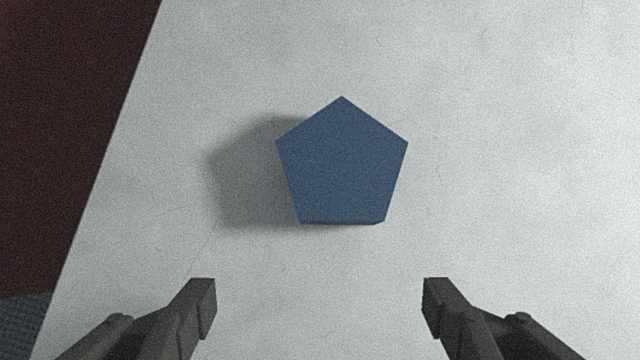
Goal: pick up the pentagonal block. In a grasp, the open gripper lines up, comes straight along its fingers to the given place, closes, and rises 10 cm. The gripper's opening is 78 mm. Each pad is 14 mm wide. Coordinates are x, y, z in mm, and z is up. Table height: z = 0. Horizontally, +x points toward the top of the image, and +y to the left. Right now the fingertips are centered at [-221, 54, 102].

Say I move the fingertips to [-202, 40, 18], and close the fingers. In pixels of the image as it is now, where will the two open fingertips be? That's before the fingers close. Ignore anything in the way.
[278, 244] and [406, 244]

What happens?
The fingers miss it, and close on air.

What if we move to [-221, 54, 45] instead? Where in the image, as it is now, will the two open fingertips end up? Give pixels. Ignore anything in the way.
[245, 280] and [393, 280]

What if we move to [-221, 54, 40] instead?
[247, 280] and [391, 279]

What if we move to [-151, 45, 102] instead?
[246, 117] and [435, 117]

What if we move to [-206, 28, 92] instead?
[289, 252] and [477, 252]

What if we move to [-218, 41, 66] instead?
[265, 277] and [429, 276]

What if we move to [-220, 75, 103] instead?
[158, 291] and [366, 290]
